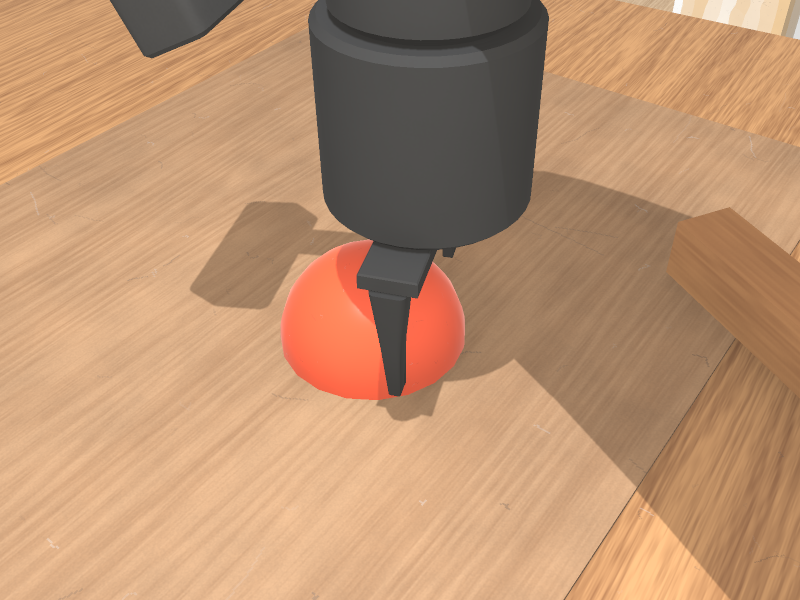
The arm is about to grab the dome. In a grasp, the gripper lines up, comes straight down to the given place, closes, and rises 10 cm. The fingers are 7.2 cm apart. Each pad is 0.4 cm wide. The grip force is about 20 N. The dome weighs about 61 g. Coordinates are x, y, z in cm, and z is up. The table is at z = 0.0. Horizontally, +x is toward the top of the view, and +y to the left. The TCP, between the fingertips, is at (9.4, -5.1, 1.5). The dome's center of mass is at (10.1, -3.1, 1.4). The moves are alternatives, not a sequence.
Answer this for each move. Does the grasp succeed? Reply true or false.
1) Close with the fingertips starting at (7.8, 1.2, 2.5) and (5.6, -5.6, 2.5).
false
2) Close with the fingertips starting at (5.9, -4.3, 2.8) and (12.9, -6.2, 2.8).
false
